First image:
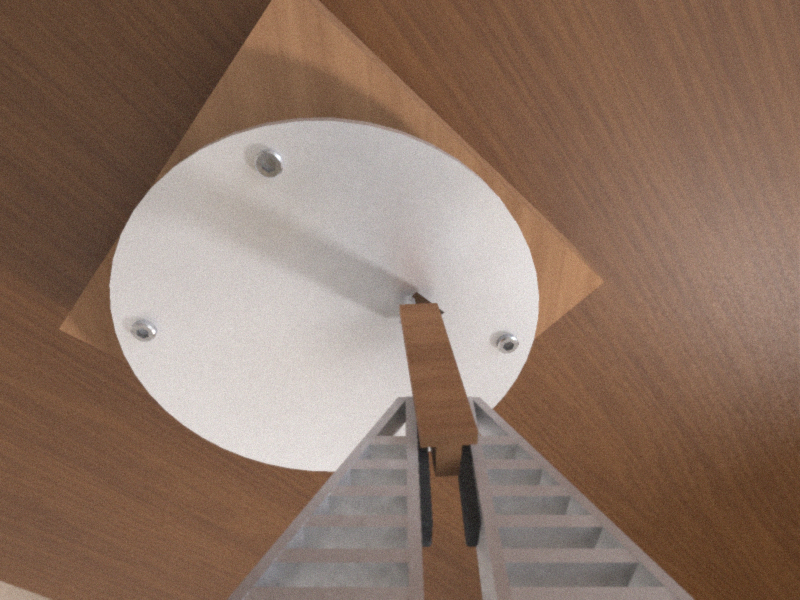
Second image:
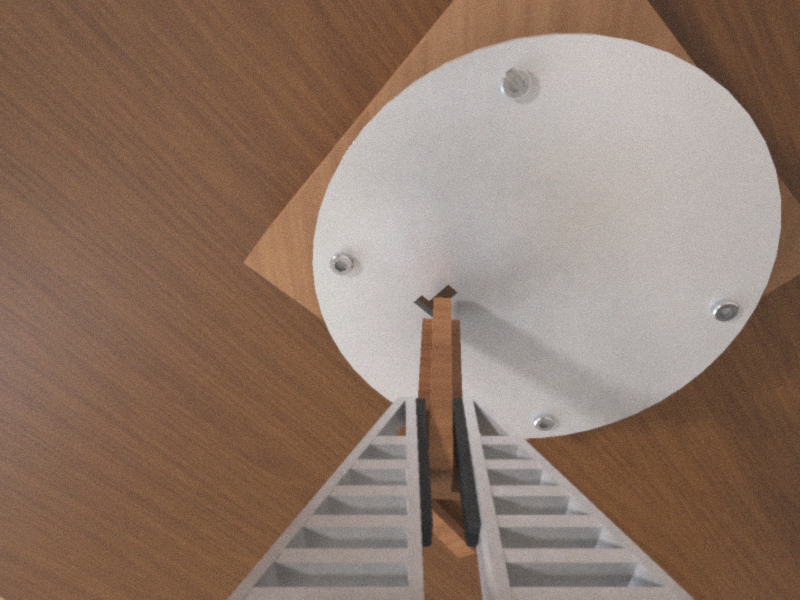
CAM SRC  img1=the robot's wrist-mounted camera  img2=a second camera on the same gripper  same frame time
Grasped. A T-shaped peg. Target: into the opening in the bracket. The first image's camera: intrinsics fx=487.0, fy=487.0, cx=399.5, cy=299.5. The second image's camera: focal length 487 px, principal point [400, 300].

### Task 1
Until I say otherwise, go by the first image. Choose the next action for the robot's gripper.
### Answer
Swing the T-shaped peg's tail end 6.1 degrees away from the viewer, pivoting on its tip. Turn it 41.7 degrees clockwise, as seen from its tail end. Move the T-shaped peg 0.8 mm away from the viewer. Then guide it straight in.
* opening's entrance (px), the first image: [417, 314]
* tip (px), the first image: [418, 320]
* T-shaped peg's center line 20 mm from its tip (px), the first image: [427, 362]
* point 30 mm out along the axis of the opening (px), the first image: [431, 391]
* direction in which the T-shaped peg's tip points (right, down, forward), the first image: [-0.07, -0.44, 0.89]
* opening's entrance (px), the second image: [441, 302]
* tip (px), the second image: [441, 312]
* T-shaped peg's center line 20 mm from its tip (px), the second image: [440, 368]
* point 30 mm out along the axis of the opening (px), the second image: [441, 377]
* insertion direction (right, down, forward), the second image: [0.07, -0.54, 0.84]
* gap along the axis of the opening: 3.8 mm
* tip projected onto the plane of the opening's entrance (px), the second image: [441, 304]
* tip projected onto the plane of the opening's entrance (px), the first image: [416, 312]
